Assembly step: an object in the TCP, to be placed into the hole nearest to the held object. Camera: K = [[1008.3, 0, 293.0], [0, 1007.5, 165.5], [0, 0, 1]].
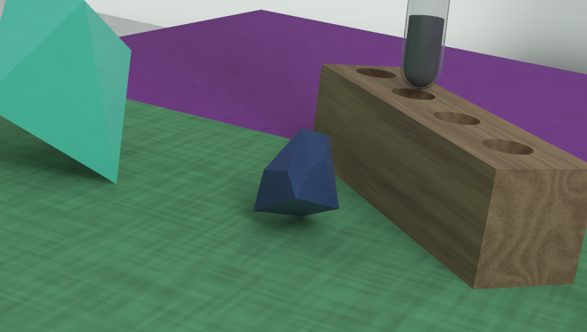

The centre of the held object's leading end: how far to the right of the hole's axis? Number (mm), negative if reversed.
2
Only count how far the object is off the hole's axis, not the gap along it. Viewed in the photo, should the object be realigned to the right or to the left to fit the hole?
Left
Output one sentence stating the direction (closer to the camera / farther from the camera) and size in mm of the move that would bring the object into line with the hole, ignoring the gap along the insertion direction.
Move it 6 mm closer to the camera.
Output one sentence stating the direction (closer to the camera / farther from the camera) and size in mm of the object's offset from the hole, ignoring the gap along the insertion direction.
The object is 6 mm farther from the camera.
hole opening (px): (413, 93)
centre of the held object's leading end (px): (418, 88)
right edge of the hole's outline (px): (435, 97)
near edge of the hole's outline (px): (412, 98)
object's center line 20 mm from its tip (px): (424, 37)
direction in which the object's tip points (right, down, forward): [-0.08, 0.95, 0.29]
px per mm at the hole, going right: 2.6
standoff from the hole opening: 1 mm
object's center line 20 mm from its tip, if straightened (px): (426, 38)
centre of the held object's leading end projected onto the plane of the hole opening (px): (418, 91)
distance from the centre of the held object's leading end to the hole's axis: 6 mm
